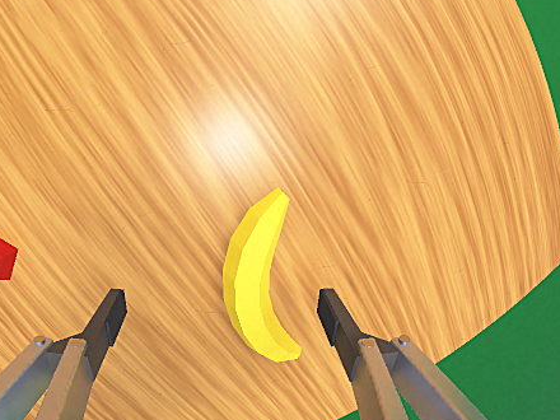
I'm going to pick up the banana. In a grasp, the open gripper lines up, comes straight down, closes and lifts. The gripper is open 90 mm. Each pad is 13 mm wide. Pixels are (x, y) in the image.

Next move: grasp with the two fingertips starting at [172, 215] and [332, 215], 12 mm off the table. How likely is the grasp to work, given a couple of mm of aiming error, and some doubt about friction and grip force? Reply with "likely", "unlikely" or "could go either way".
could go either way
